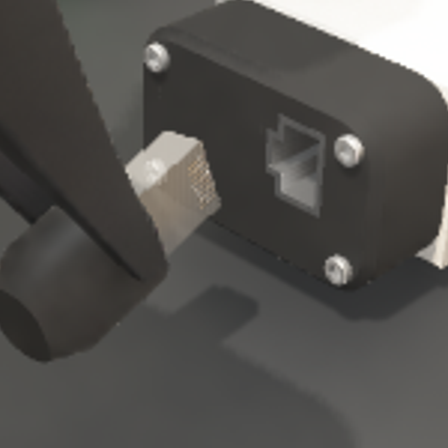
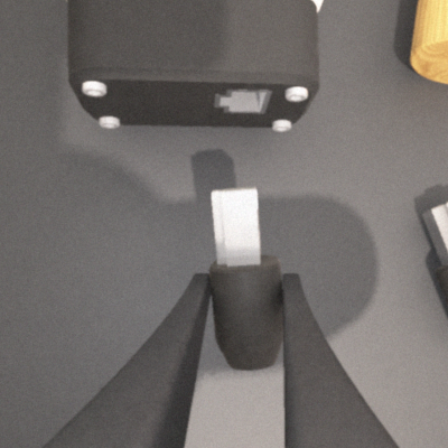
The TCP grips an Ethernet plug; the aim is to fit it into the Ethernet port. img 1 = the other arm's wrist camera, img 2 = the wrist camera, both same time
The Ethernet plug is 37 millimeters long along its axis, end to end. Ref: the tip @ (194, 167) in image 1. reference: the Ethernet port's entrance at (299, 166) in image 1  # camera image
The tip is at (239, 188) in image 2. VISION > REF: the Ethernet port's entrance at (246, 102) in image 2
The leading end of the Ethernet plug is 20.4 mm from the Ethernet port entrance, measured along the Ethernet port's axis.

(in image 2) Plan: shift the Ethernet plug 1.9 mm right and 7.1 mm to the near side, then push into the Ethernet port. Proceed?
Not yet. That move goes the wrong way. Tilt the Ethernet plug's rear end 3° left and 14° to the near side, pivoting on its tip. Twist it 8° clockwise, as seen from its rear end. Shift the Ethernet plug 1.9 mm right and 7.1 mm to the far side. Then slide it straight in.
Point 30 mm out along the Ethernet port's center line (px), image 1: (158, 240)
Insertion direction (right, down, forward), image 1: [0.68, -0.42, 0.61]
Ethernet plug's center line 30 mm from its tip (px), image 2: (250, 331)
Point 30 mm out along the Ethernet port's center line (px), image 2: (249, 240)
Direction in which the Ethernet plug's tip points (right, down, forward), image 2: [-0.07, -0.98, -0.20]
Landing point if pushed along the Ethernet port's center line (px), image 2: (237, 90)
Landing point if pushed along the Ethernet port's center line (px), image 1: (289, 120)
